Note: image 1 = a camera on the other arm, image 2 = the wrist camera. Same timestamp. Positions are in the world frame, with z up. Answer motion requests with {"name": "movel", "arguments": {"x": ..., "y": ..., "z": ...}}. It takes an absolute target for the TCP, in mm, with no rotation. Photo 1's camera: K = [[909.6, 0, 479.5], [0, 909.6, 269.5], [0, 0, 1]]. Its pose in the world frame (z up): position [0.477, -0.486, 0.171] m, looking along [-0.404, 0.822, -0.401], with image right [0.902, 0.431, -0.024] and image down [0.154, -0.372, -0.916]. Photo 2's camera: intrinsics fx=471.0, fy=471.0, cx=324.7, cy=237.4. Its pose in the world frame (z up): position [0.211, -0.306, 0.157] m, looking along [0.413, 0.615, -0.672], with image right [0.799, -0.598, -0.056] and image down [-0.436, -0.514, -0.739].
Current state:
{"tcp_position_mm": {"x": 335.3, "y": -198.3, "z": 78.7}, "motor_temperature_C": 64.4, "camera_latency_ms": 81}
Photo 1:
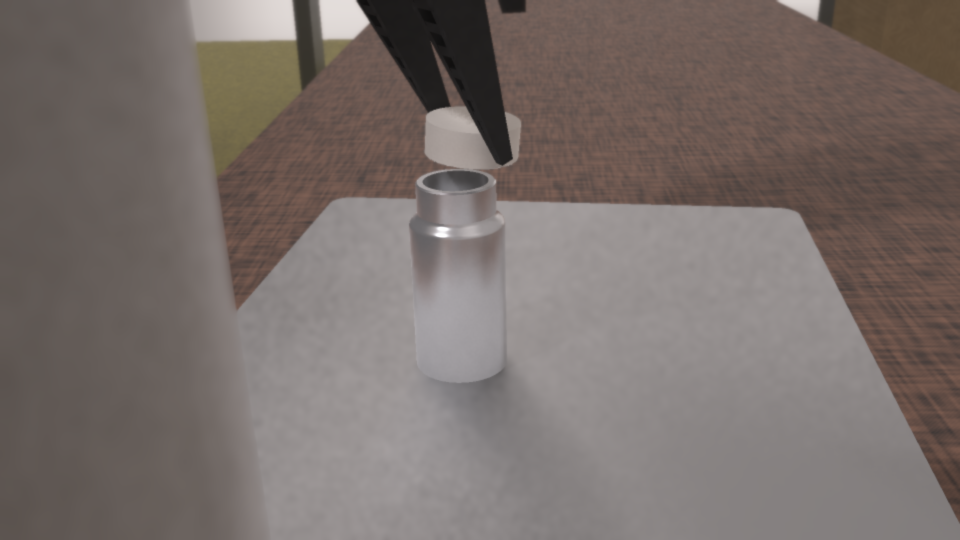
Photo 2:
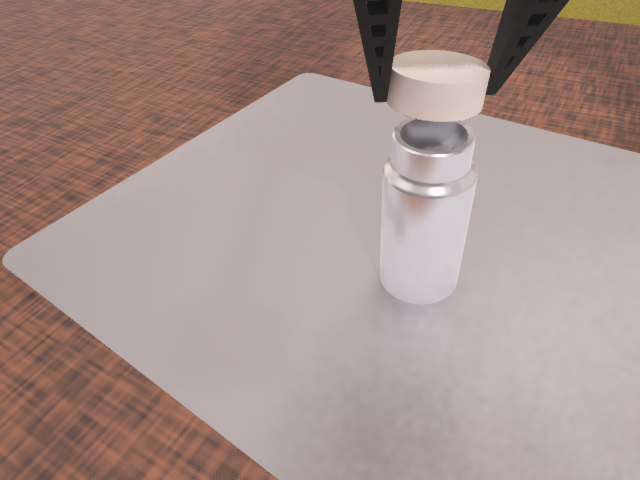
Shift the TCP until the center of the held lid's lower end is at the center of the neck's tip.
{"name": "movel", "arguments": {"x": 331.2, "y": -203.6, "z": 69.8}}
